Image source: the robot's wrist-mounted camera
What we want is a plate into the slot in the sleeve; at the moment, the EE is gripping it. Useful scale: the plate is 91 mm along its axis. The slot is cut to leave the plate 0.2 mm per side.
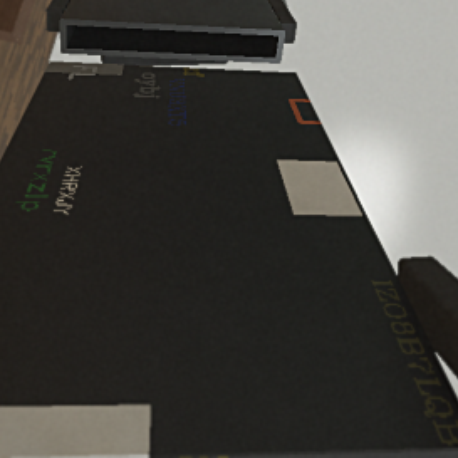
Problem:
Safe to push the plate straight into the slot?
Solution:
Yes. It's lined up and straight, so push it straight in.
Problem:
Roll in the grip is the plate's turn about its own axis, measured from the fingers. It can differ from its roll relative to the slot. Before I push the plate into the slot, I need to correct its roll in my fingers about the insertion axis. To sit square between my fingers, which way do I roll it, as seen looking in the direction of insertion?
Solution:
Counterclockwise
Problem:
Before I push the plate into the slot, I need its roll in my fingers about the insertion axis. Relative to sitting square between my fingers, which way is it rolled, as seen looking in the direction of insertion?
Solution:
Clockwise
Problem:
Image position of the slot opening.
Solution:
[173, 42]
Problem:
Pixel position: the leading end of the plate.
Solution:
[175, 78]
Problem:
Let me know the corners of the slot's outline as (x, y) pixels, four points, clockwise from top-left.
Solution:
[66, 24], [278, 35], [275, 58], [66, 48]
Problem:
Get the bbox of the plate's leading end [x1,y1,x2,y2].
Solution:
[50, 60, 296, 95]
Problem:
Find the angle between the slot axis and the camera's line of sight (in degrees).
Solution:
22
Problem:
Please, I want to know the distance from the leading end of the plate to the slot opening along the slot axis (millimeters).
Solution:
24.8
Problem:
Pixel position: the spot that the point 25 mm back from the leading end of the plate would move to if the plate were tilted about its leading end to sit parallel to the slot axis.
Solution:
[176, 130]
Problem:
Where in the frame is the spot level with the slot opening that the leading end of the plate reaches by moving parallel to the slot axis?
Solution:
[173, 42]
